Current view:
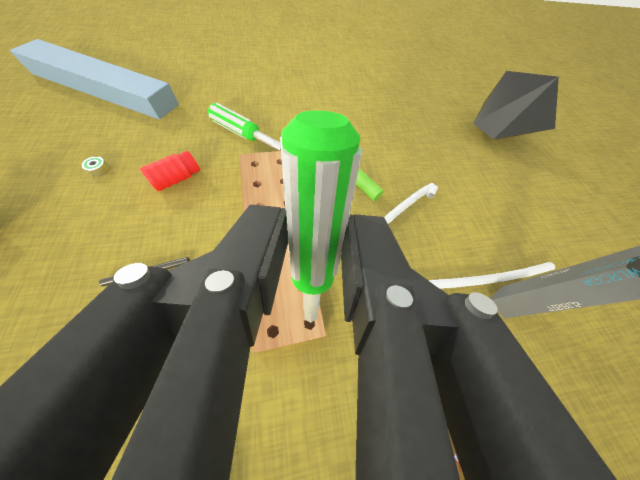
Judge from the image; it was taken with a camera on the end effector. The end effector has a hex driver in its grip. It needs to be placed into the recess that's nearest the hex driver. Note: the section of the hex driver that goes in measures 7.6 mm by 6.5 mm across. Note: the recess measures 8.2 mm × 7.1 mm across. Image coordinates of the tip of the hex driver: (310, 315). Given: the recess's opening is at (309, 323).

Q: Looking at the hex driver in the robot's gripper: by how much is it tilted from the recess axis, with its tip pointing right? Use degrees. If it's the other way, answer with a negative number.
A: 2
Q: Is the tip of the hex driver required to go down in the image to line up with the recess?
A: yes
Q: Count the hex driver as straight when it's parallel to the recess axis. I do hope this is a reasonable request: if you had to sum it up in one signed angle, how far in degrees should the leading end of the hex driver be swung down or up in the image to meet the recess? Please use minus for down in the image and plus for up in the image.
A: +17°
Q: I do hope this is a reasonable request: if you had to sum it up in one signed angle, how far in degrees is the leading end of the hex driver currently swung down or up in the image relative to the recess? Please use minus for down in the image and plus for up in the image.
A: -17°
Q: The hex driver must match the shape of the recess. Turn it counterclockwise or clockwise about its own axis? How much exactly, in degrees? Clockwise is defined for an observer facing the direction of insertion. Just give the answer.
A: counterclockwise, 10°
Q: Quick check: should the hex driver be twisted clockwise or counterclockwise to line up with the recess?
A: counterclockwise
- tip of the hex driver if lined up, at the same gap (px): (312, 317)
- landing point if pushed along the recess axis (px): (308, 321)
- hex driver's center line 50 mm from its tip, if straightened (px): (318, 294)
